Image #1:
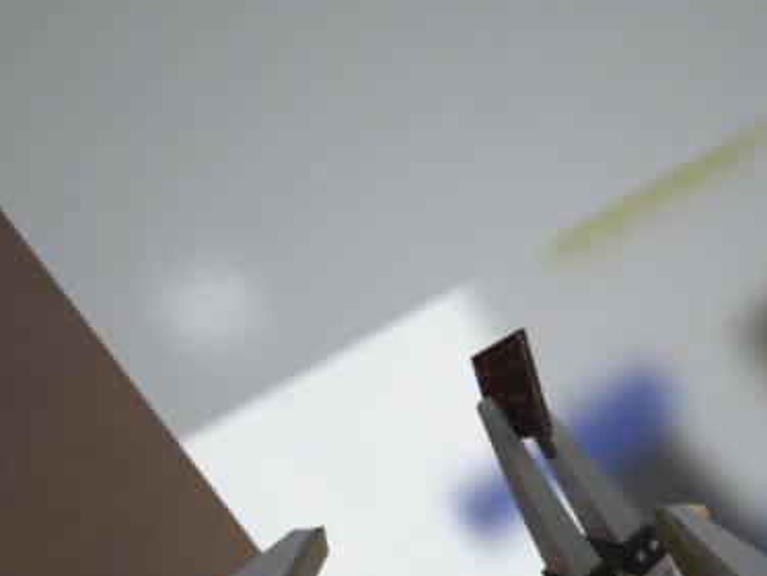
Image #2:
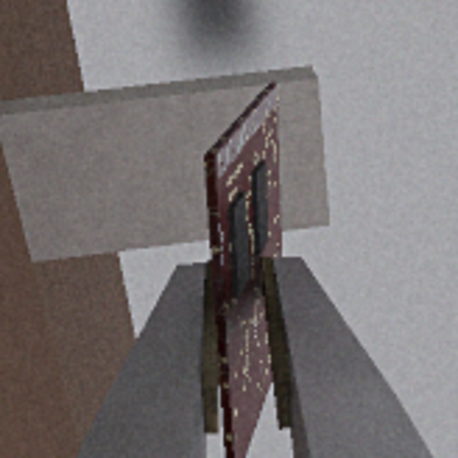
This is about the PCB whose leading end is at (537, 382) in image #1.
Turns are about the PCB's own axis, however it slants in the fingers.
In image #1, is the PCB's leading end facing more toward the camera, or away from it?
toward

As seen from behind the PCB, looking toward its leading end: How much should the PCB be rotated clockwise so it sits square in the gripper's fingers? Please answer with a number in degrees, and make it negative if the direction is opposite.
16
